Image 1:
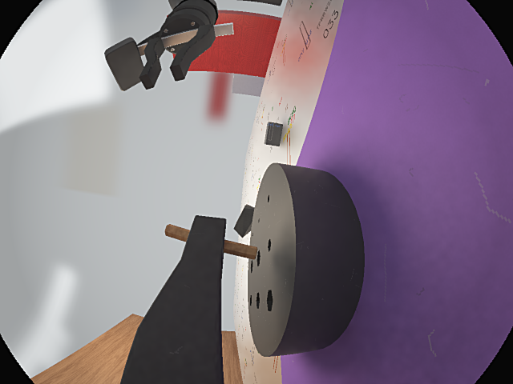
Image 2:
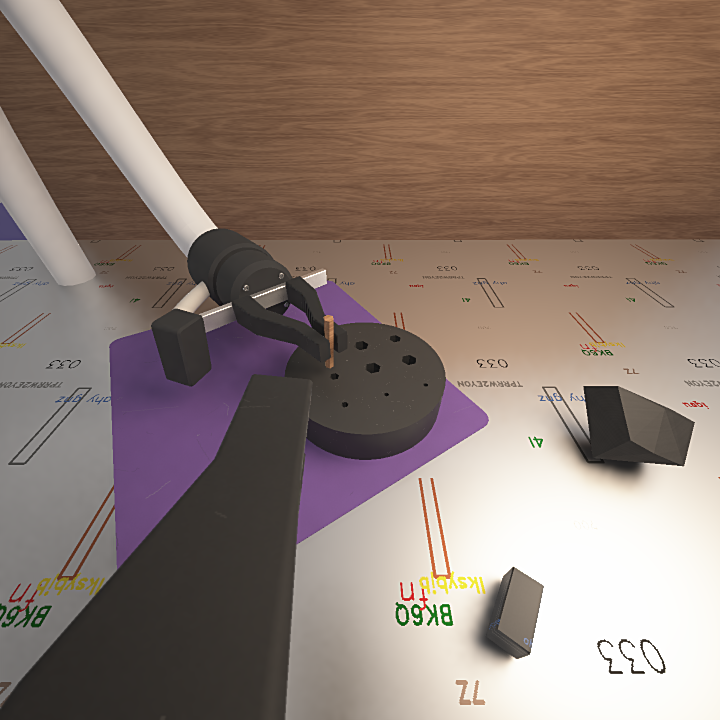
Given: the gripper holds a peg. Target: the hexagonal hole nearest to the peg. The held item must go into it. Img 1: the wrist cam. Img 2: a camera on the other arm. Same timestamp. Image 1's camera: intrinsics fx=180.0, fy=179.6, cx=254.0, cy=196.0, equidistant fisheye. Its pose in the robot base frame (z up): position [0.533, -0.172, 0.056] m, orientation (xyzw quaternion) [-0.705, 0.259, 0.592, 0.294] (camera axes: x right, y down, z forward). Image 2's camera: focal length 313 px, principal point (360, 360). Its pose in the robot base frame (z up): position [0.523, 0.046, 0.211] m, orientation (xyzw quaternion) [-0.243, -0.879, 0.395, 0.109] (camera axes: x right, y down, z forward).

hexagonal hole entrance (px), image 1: (269, 245)
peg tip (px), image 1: (256, 253)
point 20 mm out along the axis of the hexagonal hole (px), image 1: (233, 242)
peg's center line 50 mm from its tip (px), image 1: (169, 230)
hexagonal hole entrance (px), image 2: (334, 376)
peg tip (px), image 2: (329, 365)
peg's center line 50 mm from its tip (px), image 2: (328, 319)
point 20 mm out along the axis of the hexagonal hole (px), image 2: (332, 357)
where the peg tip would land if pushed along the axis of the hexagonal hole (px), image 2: (330, 372)
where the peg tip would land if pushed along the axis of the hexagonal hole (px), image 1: (270, 254)
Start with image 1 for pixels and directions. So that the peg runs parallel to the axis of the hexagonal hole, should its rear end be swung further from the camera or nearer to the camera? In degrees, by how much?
nearer, 3°
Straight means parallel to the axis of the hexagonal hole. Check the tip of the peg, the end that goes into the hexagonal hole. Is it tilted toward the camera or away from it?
Toward the camera
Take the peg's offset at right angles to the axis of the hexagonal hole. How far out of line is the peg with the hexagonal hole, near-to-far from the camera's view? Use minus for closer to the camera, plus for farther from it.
-4 mm
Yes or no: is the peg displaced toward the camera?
Yes
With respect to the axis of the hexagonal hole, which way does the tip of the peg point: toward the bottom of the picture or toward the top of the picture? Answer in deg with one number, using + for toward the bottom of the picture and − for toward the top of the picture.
9
